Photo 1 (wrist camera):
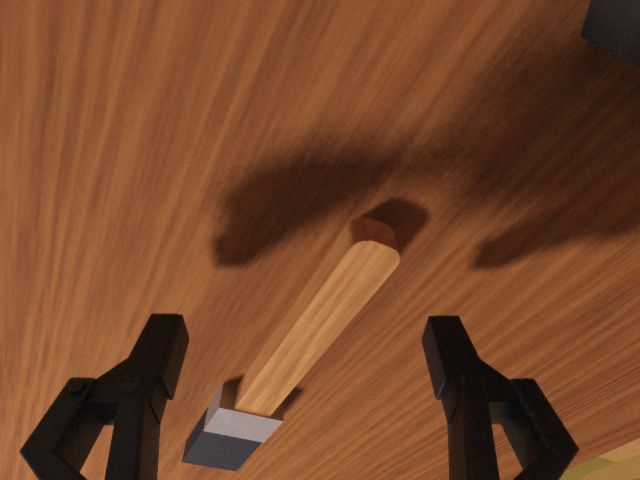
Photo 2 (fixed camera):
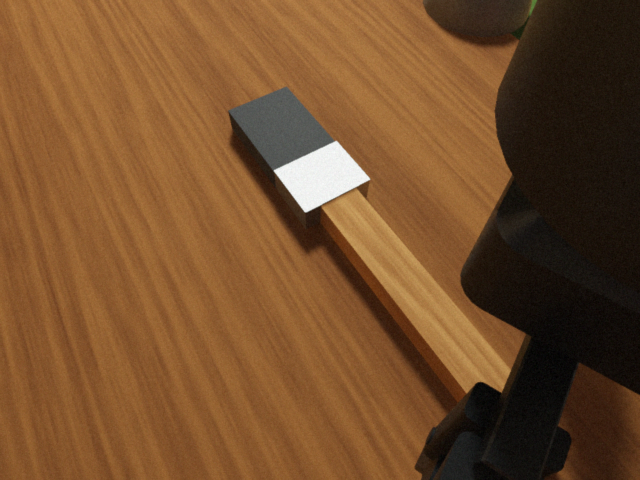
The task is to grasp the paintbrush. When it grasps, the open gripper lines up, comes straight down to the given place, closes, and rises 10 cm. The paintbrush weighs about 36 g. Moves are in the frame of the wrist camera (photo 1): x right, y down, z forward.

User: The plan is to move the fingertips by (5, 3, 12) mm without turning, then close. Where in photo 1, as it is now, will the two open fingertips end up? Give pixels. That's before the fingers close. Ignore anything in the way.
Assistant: (209, 326) and (429, 328)

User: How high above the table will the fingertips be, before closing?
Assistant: 14 mm

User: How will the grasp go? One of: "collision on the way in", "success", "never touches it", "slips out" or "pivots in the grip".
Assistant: never touches it
